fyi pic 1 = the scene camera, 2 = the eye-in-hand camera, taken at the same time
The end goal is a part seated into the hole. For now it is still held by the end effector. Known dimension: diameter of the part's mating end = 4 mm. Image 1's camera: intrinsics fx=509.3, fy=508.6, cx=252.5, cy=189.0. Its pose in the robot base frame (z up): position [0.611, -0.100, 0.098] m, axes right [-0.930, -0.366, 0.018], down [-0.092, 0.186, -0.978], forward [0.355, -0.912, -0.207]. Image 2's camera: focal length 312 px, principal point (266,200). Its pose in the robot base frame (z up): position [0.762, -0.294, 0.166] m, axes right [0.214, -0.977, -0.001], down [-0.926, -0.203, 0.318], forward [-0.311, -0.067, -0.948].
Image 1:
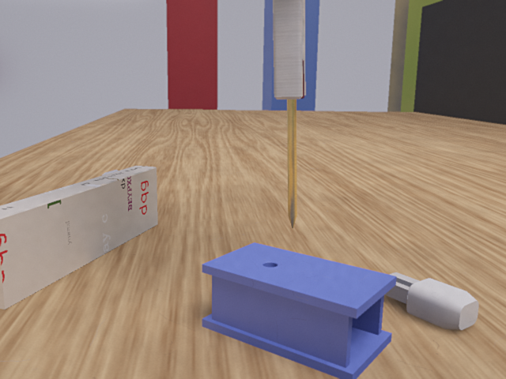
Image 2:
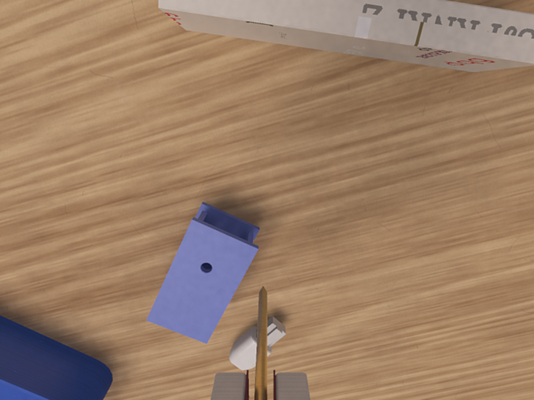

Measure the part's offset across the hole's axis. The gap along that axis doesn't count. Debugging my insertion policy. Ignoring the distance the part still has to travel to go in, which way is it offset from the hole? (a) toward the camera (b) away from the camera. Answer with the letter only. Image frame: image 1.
b

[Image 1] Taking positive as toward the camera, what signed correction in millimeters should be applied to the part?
+28 mm

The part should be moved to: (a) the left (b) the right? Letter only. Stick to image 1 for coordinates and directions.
a

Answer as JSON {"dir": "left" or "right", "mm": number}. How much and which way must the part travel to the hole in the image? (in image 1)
{"dir": "left", "mm": 9}

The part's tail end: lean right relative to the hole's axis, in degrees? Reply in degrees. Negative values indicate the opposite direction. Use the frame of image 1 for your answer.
-2

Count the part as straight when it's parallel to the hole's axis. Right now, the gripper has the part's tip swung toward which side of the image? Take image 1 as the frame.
Right
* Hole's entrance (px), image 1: (270,264)
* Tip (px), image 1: (292,228)
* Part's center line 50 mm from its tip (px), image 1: (291,115)
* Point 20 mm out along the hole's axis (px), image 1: (271,215)
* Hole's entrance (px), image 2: (206,267)
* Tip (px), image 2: (263,286)
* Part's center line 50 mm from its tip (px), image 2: (261,366)
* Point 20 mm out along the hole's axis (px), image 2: (198,291)
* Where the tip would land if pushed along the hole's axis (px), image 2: (263,278)
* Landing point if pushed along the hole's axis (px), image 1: (292,243)

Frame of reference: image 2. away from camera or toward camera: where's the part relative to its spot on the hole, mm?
away from camera, 1 mm

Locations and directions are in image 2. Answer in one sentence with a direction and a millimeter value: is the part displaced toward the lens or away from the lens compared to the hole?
It is displaced 1 mm away from the lens.
